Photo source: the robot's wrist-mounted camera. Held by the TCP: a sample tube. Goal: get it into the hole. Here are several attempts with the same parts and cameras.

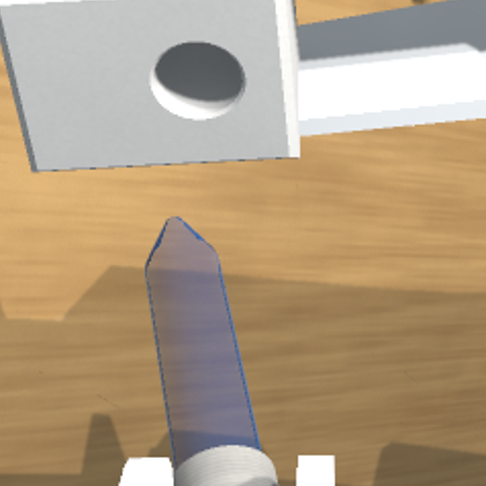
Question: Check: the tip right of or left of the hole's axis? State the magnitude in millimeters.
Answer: 1 mm left
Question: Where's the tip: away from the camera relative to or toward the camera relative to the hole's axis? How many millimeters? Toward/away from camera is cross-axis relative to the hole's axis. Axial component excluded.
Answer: 1 mm toward
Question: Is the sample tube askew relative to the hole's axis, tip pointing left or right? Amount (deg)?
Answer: 11.1 degrees left
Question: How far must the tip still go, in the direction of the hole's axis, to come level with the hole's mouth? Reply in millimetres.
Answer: 29 mm

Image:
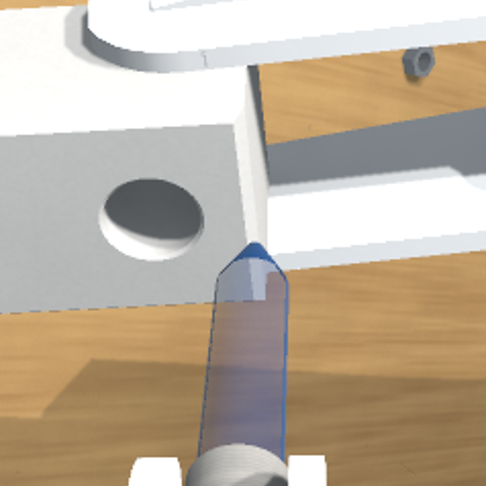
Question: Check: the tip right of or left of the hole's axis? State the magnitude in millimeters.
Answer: 13 mm right
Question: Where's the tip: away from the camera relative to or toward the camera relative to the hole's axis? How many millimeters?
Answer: 2 mm toward
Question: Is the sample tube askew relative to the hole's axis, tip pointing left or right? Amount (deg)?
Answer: 1.1 degrees right
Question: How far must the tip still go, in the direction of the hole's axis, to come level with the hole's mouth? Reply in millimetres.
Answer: 6 mm

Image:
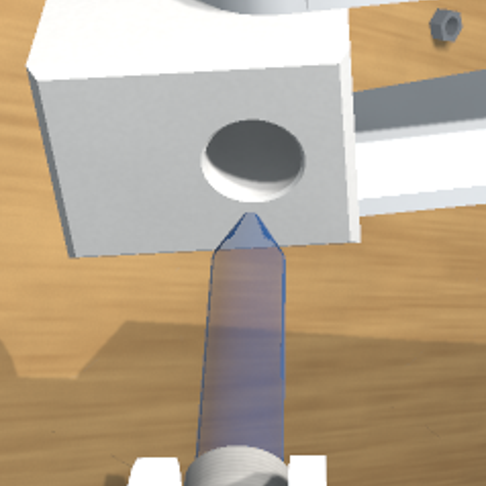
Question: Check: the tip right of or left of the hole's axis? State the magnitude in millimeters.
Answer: 0 mm
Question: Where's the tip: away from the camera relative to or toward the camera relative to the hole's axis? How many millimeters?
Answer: 0 mm
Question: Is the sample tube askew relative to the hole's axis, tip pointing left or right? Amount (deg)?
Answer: 0.0 degrees
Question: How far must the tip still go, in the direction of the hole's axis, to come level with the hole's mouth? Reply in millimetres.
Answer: 11 mm

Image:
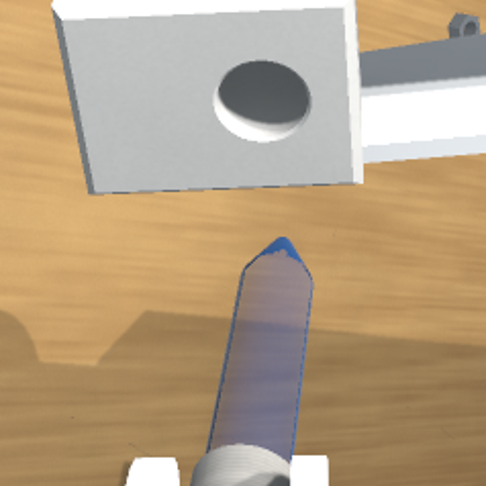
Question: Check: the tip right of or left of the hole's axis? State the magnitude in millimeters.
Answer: 4 mm right
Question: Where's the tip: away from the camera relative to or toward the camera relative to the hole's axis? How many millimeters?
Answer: 4 mm away
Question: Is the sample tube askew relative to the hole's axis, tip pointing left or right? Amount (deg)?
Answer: 3.7 degrees right
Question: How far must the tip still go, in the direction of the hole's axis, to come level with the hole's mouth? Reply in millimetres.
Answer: 23 mm

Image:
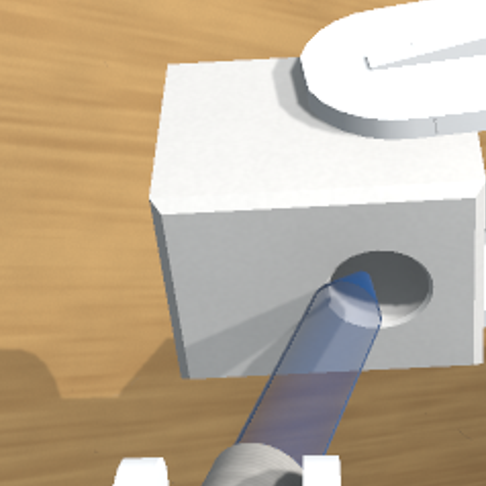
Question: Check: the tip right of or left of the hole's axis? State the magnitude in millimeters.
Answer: 2 mm left
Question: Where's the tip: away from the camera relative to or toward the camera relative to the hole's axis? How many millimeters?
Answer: 3 mm toward
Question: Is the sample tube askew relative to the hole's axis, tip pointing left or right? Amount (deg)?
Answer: 16.1 degrees right
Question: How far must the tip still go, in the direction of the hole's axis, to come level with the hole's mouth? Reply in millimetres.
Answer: 1 mm

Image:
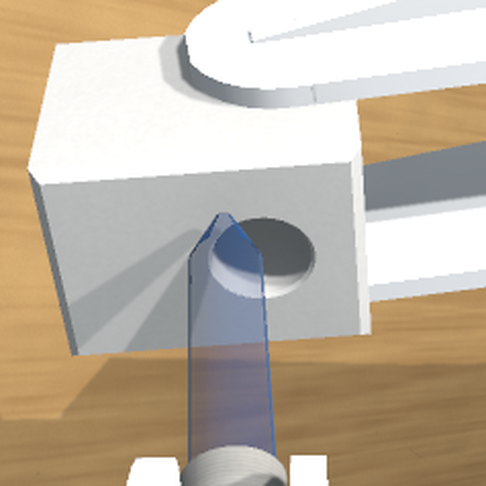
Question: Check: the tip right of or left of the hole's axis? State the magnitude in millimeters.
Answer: 5 mm left
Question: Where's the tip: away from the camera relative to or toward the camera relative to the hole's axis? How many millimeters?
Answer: 7 mm toward
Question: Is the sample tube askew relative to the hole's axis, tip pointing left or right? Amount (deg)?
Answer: 2.3 degrees left
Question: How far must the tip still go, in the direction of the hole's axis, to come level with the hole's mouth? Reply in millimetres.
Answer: 1 mm

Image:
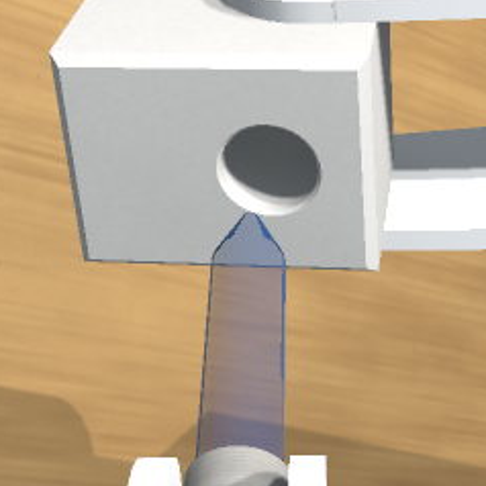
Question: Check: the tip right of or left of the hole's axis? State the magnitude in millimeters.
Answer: 0 mm
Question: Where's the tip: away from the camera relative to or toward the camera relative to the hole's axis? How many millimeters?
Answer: 2 mm away
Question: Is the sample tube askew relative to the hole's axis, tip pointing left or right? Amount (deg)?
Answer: 9.4 degrees left
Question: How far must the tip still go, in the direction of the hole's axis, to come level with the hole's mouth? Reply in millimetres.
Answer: 8 mm
